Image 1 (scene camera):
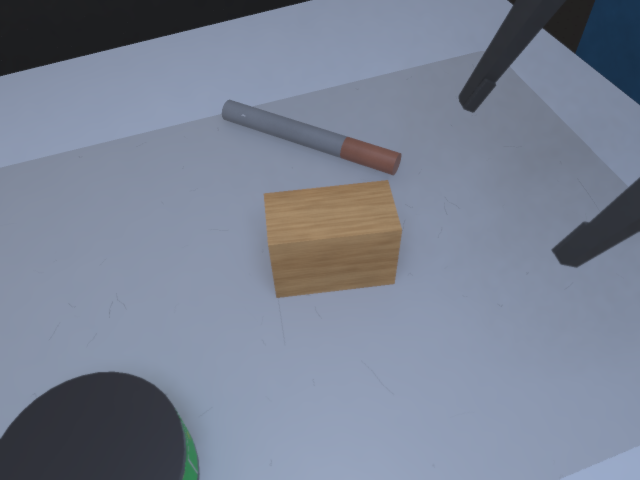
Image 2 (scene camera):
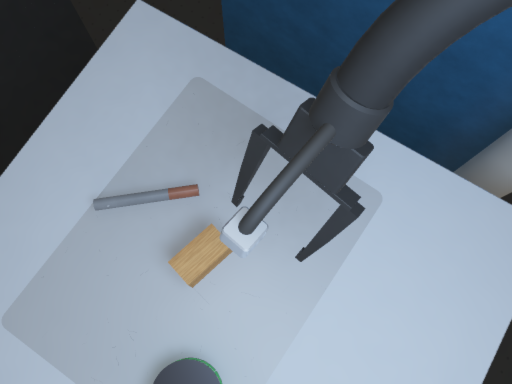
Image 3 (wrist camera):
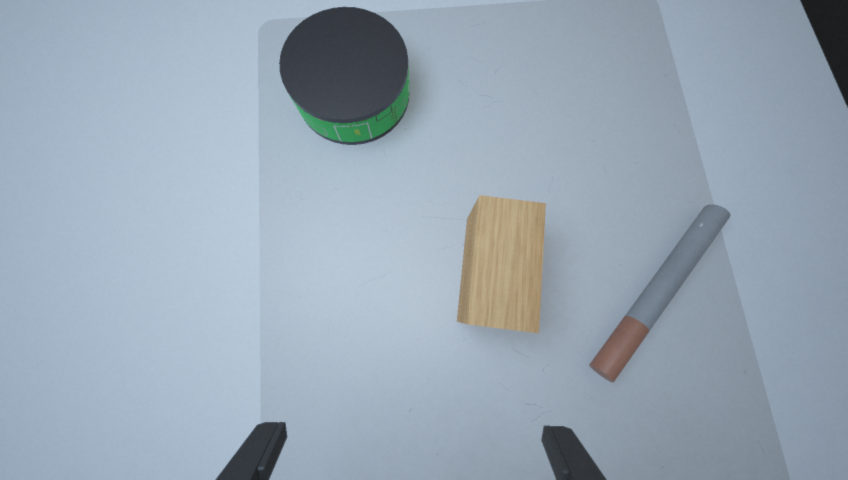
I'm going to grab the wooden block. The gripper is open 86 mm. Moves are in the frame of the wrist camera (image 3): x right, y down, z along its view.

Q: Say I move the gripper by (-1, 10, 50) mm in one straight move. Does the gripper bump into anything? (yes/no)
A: no

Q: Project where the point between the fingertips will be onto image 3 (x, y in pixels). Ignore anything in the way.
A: (415, 394)

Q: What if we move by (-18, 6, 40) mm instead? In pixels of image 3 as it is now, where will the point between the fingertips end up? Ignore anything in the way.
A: (376, 394)

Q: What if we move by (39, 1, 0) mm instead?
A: (529, 433)
